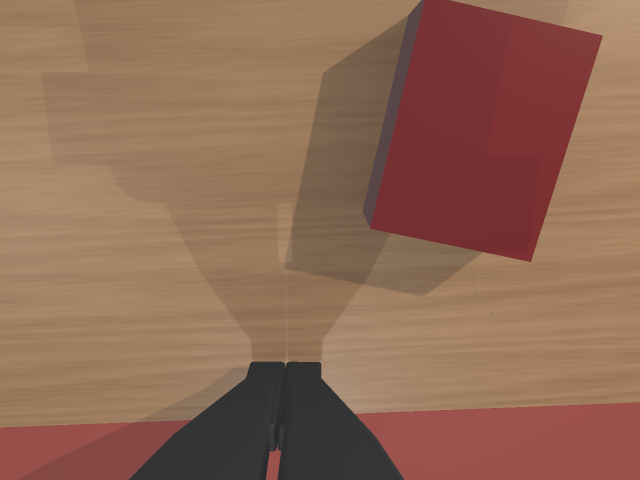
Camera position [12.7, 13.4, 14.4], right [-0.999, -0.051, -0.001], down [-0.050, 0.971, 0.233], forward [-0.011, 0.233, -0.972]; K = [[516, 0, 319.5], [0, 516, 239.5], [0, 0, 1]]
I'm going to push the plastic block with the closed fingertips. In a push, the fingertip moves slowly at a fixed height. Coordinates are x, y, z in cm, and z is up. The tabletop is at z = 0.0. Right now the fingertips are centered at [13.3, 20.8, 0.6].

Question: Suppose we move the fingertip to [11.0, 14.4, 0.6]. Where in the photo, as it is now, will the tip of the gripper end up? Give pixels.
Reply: [381, 159]

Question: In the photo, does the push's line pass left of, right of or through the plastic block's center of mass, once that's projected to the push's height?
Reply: Left of it

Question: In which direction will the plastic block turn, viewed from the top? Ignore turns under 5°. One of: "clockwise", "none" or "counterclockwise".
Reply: clockwise
